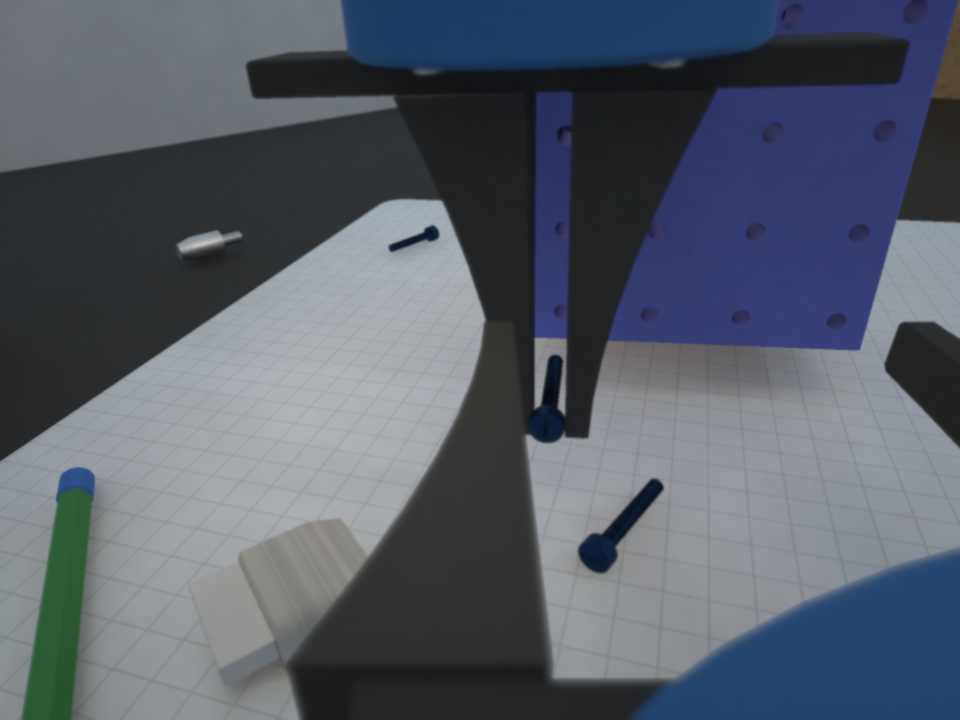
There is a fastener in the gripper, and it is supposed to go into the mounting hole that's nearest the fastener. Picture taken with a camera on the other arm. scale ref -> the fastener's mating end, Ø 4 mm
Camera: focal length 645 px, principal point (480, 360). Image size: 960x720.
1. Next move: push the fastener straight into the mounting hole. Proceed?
Yes. It's lined up and straight, so guide it straight in.
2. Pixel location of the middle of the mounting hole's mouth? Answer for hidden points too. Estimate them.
(562, 312)
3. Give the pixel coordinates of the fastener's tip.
(555, 360)
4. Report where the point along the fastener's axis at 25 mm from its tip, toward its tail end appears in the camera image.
(547, 418)
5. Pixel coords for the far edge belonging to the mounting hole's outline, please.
(561, 319)
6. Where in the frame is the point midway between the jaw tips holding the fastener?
(548, 425)
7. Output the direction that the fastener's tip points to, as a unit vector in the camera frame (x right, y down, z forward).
[0.17, -0.50, 0.85]
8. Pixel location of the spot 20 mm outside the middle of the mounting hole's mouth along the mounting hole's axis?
(557, 345)
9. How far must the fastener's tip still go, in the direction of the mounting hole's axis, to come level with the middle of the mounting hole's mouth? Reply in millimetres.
28 mm
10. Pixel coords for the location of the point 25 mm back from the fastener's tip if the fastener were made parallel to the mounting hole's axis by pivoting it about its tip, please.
(547, 417)
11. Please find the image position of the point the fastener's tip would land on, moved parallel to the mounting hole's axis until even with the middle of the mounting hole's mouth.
(562, 312)
